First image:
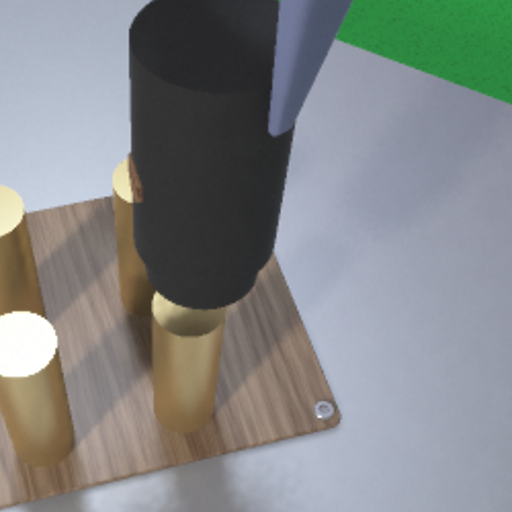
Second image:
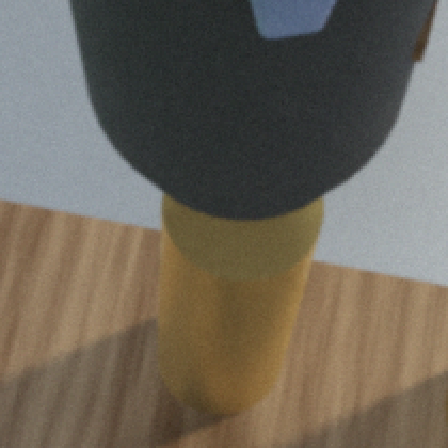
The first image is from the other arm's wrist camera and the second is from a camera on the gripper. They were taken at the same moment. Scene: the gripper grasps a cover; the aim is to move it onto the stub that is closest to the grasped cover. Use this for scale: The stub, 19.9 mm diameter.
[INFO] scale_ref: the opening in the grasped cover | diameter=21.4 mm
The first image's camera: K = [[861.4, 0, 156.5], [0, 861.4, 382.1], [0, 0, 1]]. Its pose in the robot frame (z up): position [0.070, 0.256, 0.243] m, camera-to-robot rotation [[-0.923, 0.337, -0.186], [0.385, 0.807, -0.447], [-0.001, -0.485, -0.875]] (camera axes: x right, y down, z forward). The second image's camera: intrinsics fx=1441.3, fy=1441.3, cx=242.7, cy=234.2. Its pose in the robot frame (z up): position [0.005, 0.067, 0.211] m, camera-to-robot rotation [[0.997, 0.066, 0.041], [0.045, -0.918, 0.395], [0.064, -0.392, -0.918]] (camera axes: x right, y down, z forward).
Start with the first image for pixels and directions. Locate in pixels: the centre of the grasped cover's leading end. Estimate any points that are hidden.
(201, 266)

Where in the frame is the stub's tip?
(189, 305)

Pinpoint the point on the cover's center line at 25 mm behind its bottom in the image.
(207, 190)

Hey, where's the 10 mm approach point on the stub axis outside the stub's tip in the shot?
(190, 283)

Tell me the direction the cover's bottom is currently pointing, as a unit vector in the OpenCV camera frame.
[-0.01, 0.56, 0.83]

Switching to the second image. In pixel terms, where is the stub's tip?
(243, 205)

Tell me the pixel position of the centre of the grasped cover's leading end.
(244, 103)

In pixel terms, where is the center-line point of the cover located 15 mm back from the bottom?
(247, 42)

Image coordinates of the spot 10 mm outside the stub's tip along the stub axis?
(248, 169)

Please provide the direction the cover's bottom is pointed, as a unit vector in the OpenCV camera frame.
[-0.02, 0.32, 0.95]

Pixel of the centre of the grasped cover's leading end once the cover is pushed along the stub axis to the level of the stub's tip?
(234, 182)

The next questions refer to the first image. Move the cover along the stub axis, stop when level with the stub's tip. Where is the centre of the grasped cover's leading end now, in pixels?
(198, 313)

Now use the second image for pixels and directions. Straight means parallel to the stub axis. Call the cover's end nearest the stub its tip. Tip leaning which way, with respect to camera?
Away from the camera.

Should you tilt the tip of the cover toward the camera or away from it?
toward

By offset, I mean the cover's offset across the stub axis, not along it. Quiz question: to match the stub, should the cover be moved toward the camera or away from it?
Toward it

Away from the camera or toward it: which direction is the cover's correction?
Toward the camera.

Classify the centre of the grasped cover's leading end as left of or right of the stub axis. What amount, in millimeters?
1.5 mm left

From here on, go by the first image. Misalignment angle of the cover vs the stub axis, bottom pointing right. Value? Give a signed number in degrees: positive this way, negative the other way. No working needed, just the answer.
0
